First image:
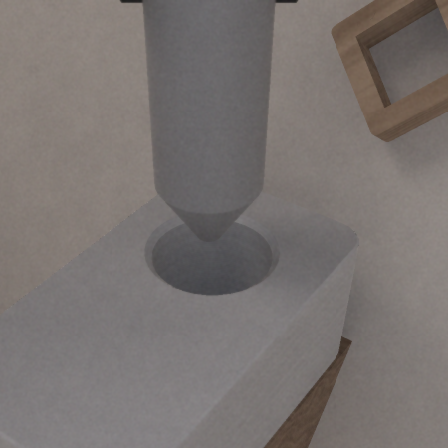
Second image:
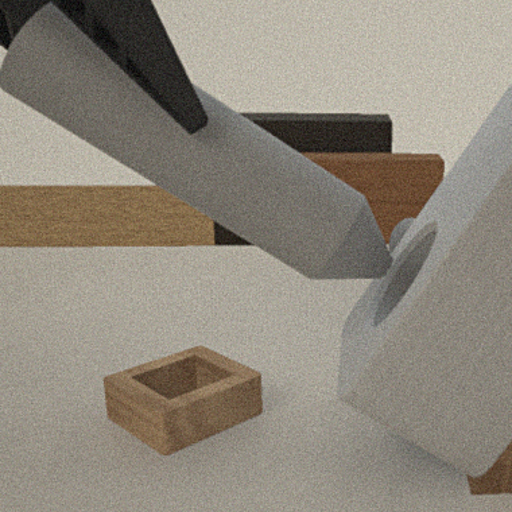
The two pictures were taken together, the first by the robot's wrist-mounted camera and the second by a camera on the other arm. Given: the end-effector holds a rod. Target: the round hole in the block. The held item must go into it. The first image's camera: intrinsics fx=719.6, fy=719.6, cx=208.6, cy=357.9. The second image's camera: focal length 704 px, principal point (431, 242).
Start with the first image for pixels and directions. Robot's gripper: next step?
It's lined up and straight, so slide it straight in.
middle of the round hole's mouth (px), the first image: (212, 249)
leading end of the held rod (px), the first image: (209, 234)
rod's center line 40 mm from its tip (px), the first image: (209, 65)
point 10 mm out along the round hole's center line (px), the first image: (212, 214)
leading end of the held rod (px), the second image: (386, 268)
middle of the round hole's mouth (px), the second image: (400, 275)
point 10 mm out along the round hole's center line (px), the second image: (366, 253)
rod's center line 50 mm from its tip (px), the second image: (205, 153)
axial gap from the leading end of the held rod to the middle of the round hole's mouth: 3.9 mm
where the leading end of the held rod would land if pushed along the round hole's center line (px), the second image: (399, 277)
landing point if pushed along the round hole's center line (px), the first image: (209, 247)
